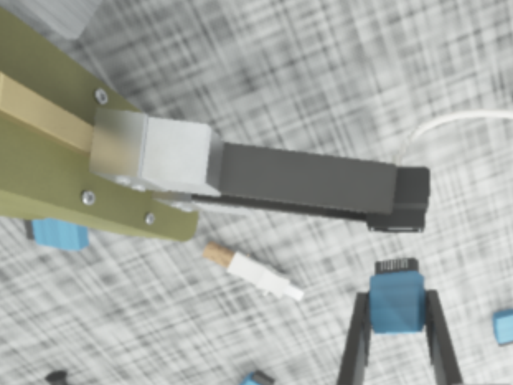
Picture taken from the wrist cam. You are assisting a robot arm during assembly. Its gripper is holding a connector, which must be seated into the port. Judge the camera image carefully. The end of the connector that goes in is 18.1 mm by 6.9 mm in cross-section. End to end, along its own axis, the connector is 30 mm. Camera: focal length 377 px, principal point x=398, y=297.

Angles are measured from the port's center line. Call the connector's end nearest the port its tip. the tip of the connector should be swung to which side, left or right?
right
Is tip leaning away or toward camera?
away
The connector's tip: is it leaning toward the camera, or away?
away
